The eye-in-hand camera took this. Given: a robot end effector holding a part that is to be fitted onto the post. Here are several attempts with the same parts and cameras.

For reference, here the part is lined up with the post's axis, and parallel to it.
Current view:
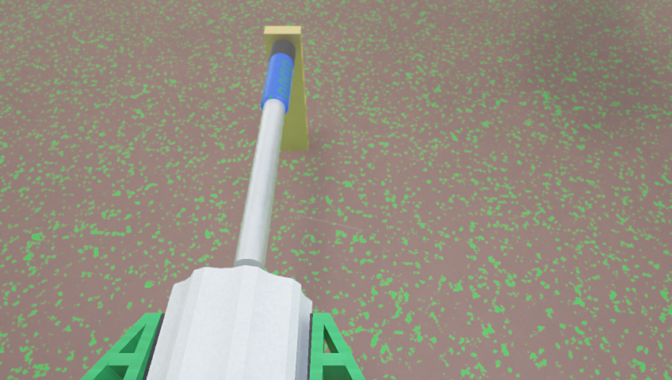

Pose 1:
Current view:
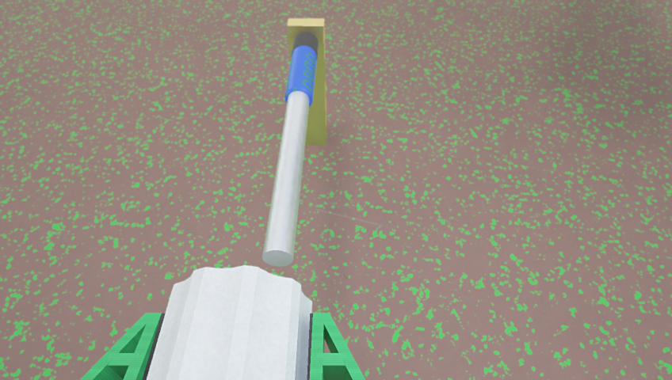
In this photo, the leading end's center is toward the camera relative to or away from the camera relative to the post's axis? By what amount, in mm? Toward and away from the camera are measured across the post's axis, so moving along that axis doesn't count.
3 mm away
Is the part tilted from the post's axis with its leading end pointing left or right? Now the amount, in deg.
1 degree left
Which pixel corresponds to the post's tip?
(277, 258)

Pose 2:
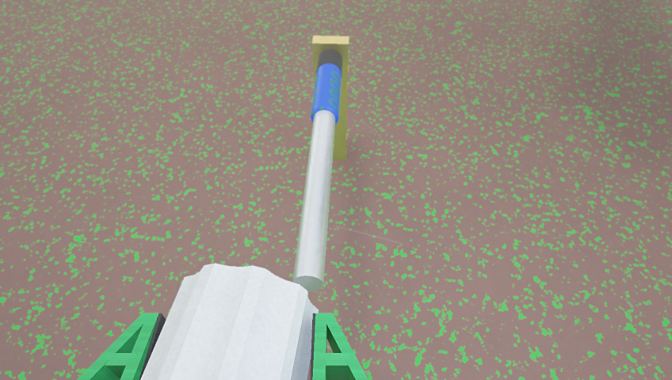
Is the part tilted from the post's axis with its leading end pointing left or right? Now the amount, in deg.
5 degrees right
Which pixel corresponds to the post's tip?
(308, 283)

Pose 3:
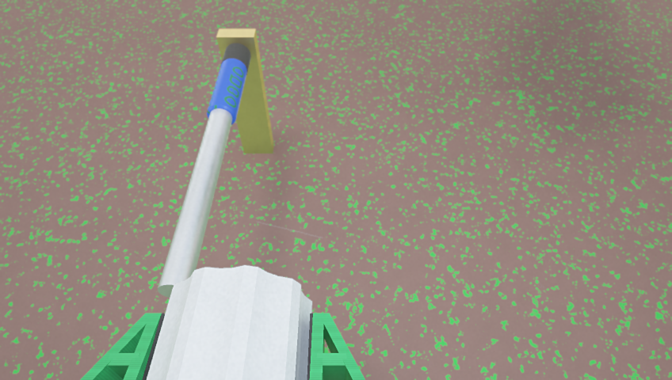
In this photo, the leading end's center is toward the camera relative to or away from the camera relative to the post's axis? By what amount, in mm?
7 mm toward
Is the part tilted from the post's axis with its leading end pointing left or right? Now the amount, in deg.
1 degree right
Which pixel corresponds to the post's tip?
(173, 291)

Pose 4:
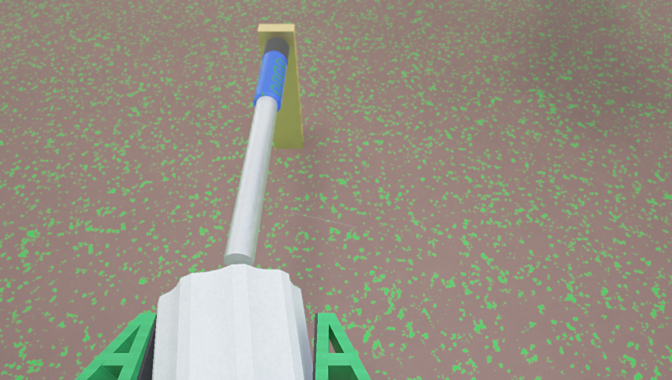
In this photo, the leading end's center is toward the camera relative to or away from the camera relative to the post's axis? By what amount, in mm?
0 mm
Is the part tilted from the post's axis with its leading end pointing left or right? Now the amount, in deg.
11 degrees left
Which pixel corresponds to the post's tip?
(238, 261)
